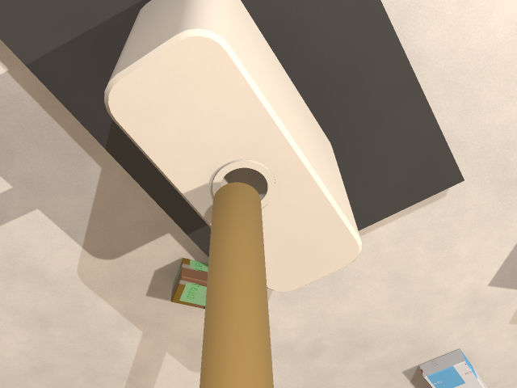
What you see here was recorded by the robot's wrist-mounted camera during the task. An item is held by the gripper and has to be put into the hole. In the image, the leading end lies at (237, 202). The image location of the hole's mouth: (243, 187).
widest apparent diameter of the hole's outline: 48 px
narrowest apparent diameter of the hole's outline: 39 px
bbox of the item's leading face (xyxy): [213, 182, 260, 222]
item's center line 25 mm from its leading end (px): (236, 250)
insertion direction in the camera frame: [-0.05, -0.59, 0.80]
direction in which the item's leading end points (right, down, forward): [-0.03, -0.54, 0.84]
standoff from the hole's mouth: 5.3 mm
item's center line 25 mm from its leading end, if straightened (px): (238, 254)
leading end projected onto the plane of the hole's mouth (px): (236, 193)
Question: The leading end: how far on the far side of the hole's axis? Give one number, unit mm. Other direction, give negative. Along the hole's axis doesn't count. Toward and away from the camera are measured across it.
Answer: 2.2
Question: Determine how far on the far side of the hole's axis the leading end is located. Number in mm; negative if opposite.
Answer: 2.2
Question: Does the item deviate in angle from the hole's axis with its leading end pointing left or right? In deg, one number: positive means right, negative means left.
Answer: 0.8
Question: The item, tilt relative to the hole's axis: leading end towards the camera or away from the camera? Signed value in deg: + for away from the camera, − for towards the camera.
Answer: 3.8
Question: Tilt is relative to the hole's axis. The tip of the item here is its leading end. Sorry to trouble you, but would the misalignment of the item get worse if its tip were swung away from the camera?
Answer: Yes
